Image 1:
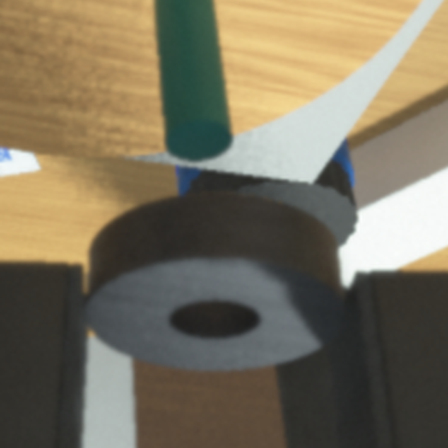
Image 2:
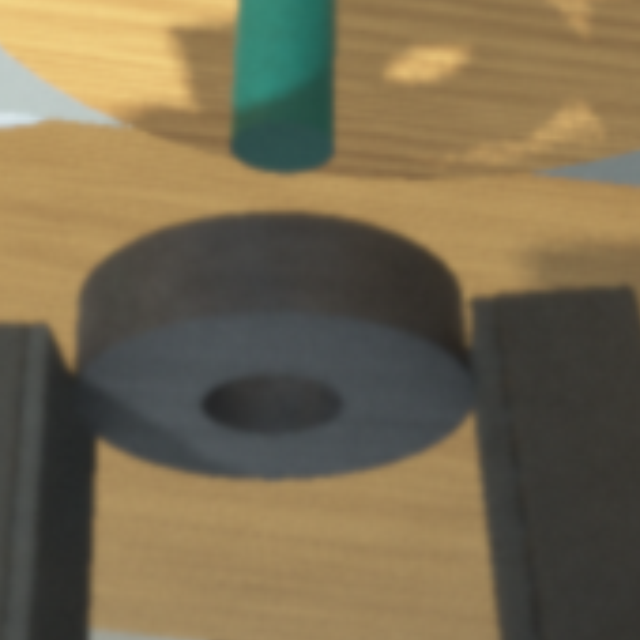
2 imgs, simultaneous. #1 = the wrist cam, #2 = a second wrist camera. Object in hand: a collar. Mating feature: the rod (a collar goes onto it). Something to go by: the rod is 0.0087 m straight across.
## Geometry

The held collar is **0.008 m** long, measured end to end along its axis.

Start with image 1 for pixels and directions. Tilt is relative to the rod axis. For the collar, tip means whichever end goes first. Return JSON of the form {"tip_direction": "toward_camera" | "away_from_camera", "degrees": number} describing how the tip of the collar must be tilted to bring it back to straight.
{"tip_direction": "away_from_camera", "degrees": 2}

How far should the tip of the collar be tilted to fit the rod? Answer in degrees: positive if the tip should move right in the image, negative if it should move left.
-4°

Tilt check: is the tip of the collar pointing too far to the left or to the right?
right

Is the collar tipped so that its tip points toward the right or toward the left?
Its tip points toward the right.

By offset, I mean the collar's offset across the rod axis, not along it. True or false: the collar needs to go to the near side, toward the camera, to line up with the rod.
True

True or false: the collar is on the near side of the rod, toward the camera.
False

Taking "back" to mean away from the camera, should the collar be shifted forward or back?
forward
